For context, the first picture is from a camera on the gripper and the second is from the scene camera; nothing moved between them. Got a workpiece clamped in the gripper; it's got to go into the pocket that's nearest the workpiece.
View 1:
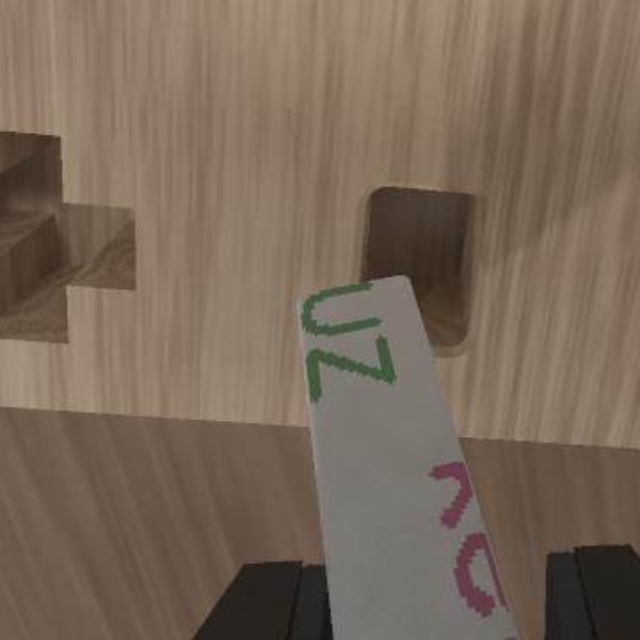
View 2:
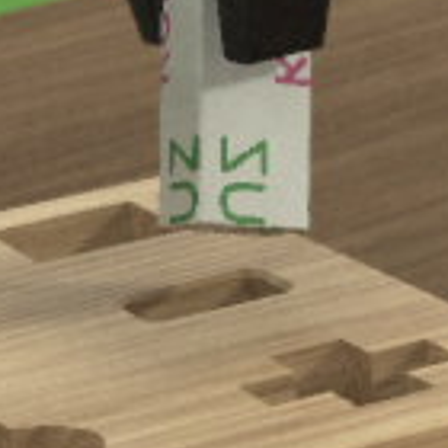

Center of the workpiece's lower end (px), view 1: (357, 341)
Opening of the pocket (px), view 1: (419, 273)
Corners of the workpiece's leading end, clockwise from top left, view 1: (295, 292), (409, 271), (410, 382), (310, 405)
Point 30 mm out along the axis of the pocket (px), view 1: (417, 502)
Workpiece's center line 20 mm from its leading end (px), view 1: (401, 562)
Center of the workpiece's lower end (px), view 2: (233, 229)
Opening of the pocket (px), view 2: (204, 294)
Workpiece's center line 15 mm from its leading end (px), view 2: (235, 111)
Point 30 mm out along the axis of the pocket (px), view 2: (175, 66)
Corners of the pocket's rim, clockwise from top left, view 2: (116, 300), (252, 268), (294, 288), (154, 322)
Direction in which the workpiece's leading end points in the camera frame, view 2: [-0.01, 1.00, -0.07]
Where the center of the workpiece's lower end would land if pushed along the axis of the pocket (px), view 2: (242, 299)
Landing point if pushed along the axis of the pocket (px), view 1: (365, 291)
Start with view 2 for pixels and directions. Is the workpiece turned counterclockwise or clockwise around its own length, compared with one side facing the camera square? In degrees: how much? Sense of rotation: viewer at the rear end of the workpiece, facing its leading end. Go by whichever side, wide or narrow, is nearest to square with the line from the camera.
Counterclockwise, 30°
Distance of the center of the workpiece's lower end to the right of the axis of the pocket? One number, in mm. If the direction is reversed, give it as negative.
4.7
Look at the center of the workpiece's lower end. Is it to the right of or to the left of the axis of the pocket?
Right
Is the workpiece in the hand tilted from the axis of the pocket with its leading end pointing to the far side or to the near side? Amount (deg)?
Near side, 20°
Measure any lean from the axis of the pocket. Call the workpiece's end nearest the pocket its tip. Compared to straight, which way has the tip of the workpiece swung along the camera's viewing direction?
Toward the camera
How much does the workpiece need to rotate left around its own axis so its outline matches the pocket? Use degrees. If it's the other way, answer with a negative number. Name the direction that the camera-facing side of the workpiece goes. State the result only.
8
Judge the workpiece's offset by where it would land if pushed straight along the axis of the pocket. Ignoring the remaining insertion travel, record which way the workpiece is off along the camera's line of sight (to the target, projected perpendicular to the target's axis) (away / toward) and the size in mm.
Toward, 4.4 mm
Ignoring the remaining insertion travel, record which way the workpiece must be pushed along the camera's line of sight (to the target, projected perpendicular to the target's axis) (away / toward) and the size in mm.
Away, 4.4 mm
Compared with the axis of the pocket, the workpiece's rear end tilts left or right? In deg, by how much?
Right, 8°
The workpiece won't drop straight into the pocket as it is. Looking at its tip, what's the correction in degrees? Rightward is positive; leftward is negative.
+8°
